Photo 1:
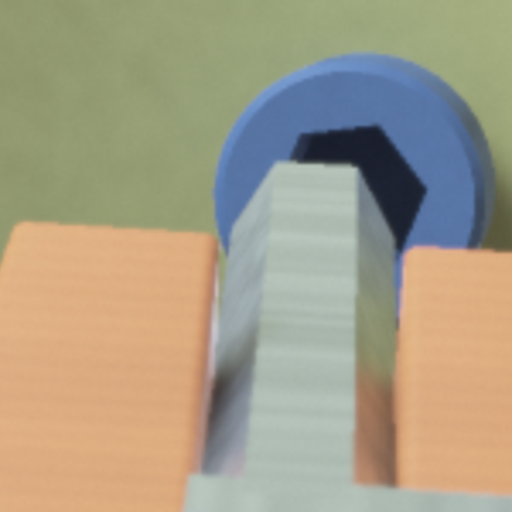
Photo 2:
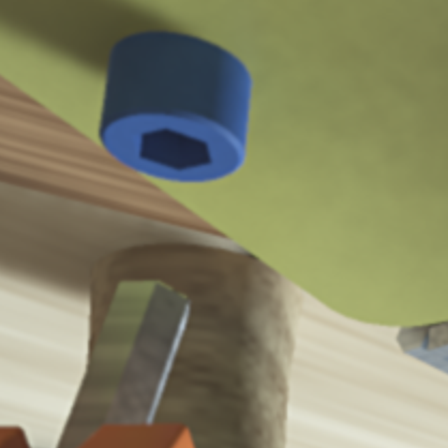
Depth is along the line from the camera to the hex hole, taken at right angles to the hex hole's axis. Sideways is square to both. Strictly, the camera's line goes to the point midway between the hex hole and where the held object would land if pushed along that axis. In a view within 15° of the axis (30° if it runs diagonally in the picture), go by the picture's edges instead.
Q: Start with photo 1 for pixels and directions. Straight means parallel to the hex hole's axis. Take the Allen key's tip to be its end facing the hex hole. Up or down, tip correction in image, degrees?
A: Down 10°
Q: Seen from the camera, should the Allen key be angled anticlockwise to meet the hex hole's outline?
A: Yes
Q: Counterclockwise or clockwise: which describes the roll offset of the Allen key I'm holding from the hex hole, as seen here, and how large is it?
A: Clockwise, 11°.
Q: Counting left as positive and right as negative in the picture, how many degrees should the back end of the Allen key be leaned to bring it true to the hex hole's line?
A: 5°
